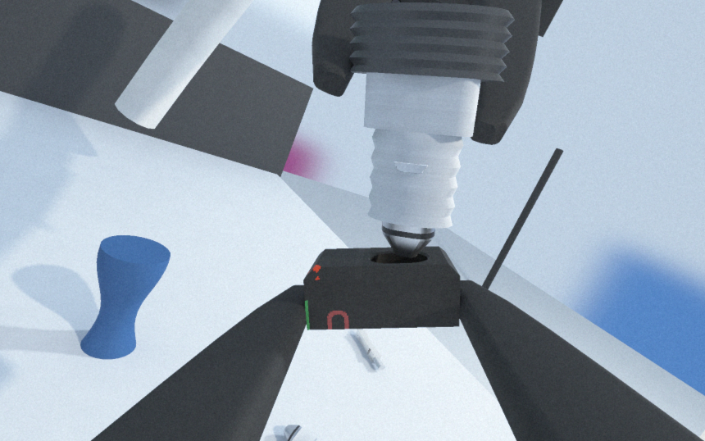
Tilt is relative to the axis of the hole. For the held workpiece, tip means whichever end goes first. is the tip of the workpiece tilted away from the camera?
yes
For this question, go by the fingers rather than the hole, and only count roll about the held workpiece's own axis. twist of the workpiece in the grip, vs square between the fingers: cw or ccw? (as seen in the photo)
cw
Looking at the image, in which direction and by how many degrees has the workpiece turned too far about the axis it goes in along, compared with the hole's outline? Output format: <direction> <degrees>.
clockwise 14
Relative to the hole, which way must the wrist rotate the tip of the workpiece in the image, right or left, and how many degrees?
Right, 6 degrees
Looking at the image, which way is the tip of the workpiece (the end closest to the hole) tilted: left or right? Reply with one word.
left
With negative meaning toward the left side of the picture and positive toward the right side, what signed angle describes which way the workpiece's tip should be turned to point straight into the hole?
+6°
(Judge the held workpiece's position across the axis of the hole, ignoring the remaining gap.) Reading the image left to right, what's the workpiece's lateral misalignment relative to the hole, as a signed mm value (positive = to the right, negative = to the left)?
+2 mm
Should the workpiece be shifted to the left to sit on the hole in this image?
Yes
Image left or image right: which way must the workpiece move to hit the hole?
Image left
